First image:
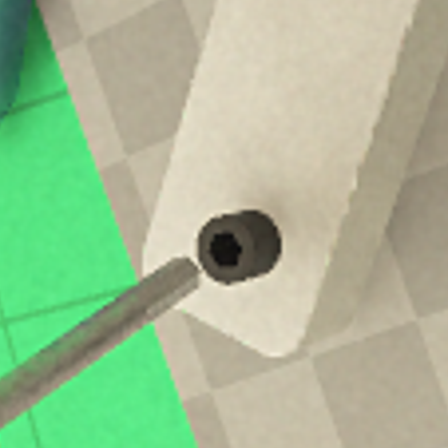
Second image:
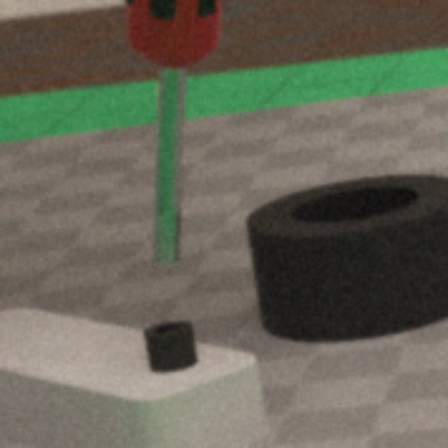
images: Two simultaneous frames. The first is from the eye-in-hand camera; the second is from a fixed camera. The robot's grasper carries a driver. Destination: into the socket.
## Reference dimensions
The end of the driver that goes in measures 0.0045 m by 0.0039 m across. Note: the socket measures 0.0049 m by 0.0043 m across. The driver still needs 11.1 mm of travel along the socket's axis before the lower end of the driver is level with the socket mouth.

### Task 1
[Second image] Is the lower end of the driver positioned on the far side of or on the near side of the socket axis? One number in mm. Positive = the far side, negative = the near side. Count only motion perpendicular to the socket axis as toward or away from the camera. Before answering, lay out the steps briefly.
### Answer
The second image: tip at (166, 260), socket at (167, 328)
The first image: tip at (188, 270), socket at (225, 250)
Let g be the gap along the axis, d the offset away from the second image's camera, and s the offset to the right in the second image
s ≈ 1.7 mm
In the second image it looks 11.0 mm out along the axis: 0.97 g + 0.26 d = 11.0
In the first image it looks 4.6 mm out along the axis: 0.55 g - 0.79 d - 0.27 s = 4.6
Solving: g = 11.0 mm, d = 1.3 mm
So: 1.3
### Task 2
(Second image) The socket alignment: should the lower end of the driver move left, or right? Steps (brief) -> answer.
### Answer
Tip at (166, 260), socket at (167, 328)
Gap along the axis ≈ 11.1 mm
Pushed straight in, it lands at (177, 324)
Its miss has a component of 10.2 px right
Scale that way ≈ 5.94 px/mm
Offset = 10.2 / 5.94 = 1.7 mm
So: left
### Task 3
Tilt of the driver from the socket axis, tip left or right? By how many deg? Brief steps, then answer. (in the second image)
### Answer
Tip at (166, 260)
30 mm back along its center line: (171, 94)
If it were straight, that would be at (135, 78)
The difference has a component of 32.9 px right
At about 6.2 px/mm, that's 32.9 / 6.2 = 5.3 mm
Its tail end leans asin(5.3 / 30) = 10° that way, so its tip points left
So: 10 degrees left
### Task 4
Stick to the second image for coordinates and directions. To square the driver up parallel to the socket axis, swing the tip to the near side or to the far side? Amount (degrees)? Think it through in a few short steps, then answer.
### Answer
If it were straight, the driver would be seen about 76° from end-on
It's seen about 60° from end-on
Its tail end leans 76 - 60 = 16° to the near side, so its tip points to the far side
So: 16 degrees to the near side
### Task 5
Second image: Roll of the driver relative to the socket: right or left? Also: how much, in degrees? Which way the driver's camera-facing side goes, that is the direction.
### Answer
Unclear from this view: somewhere between 15 degrees left and 15 degrees right. A closer look or another angle would help.
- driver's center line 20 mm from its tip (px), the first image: (73, 352)
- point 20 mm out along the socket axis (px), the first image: (129, 275)
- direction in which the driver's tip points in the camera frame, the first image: [0.58, -0.50, 0.65]
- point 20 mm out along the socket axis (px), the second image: (147, 210)
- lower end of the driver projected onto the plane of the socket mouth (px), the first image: (239, 257)
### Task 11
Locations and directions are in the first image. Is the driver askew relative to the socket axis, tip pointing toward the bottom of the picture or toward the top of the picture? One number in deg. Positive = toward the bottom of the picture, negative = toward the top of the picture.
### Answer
-15
